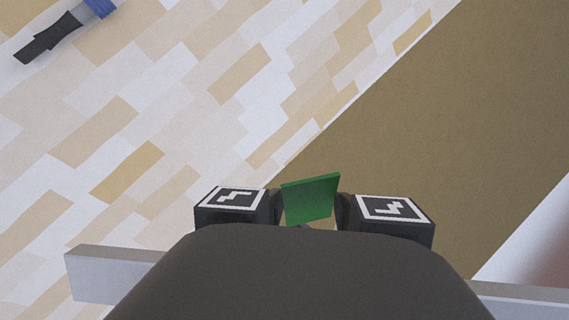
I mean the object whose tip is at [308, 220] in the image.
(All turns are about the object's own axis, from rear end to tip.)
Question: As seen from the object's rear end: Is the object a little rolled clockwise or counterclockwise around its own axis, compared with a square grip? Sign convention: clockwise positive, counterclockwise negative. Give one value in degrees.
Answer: -18
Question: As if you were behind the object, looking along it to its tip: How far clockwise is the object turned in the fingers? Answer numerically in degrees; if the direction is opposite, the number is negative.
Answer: -18
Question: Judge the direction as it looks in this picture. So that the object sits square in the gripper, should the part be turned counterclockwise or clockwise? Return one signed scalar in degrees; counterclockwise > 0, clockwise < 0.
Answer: -18
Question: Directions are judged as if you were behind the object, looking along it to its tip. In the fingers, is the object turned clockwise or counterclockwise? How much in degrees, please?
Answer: counterclockwise, 18 degrees
